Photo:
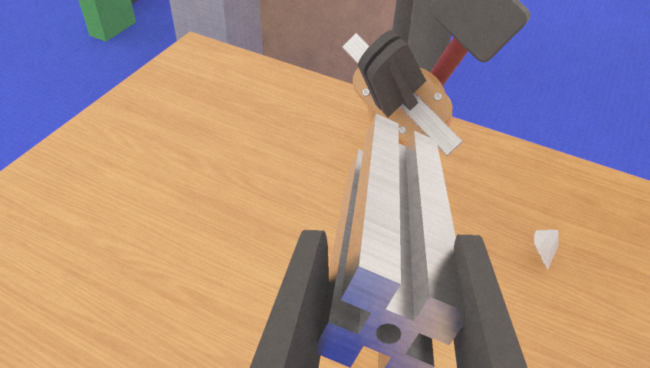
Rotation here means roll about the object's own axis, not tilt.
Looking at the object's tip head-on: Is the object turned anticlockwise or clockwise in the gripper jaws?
Anticlockwise
